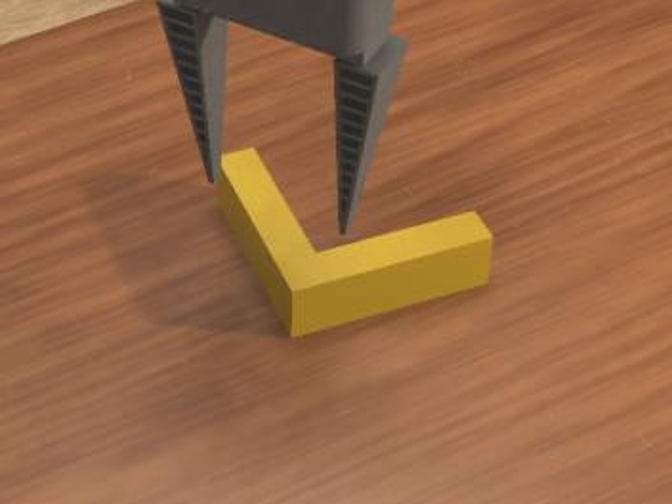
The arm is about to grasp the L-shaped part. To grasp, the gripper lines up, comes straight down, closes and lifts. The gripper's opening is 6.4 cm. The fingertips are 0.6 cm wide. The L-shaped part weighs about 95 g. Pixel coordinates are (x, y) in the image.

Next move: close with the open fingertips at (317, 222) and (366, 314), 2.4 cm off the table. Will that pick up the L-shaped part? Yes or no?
Yes
